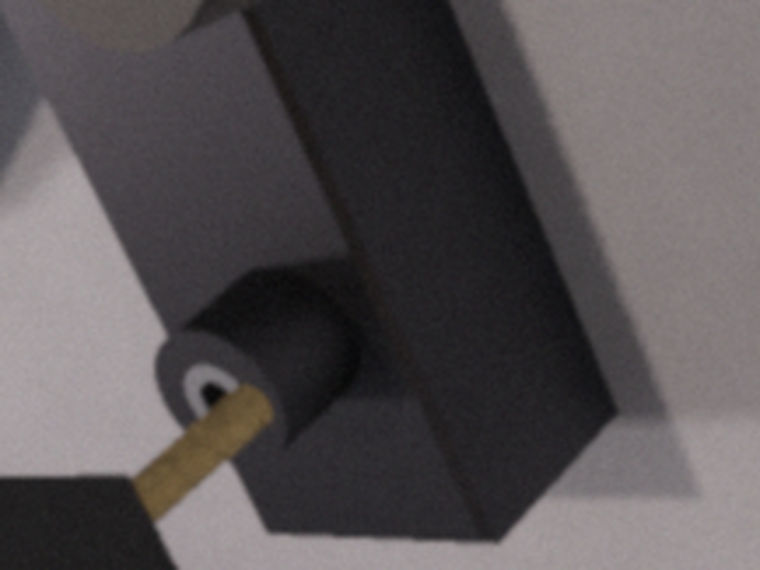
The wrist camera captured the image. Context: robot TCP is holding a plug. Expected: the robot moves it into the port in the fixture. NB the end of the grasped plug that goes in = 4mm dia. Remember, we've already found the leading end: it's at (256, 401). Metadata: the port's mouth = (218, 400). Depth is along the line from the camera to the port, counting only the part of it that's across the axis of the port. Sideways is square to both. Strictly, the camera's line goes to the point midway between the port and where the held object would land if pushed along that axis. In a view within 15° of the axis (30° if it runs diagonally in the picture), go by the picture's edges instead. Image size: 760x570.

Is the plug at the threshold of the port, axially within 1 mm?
No

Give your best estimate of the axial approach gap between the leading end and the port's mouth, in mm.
19.8 mm

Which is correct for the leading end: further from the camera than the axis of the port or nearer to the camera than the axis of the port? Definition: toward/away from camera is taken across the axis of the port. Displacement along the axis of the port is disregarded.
Nearer

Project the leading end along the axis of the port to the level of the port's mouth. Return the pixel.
(391, 279)

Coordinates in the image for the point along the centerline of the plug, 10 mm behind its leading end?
(180, 468)

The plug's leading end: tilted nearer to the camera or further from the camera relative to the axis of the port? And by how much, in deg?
0°

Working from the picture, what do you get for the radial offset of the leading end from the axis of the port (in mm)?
30.6 mm
